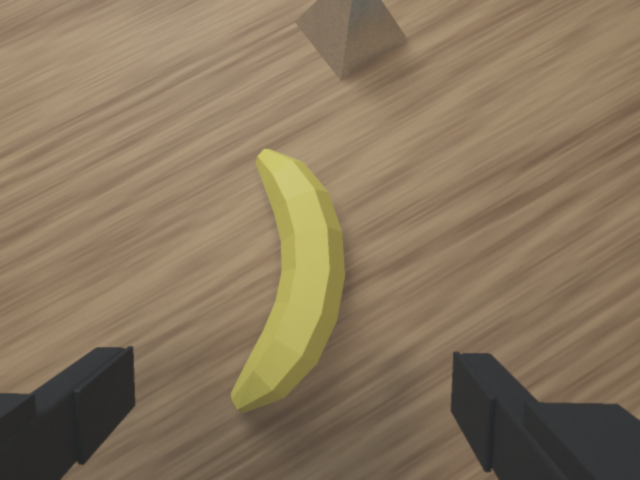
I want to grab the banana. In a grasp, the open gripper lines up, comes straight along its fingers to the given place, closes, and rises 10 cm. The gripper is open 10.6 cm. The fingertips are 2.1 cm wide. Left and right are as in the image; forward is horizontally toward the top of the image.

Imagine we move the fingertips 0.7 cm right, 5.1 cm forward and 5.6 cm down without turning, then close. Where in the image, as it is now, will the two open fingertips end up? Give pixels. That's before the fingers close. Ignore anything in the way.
(206, 259) and (427, 262)

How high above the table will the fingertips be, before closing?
0.9 cm

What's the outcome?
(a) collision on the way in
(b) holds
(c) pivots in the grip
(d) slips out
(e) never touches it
b

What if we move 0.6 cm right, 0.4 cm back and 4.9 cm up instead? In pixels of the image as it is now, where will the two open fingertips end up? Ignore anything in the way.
(77, 405) and (538, 413)

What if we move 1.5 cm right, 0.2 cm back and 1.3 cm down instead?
(189, 378) and (482, 383)
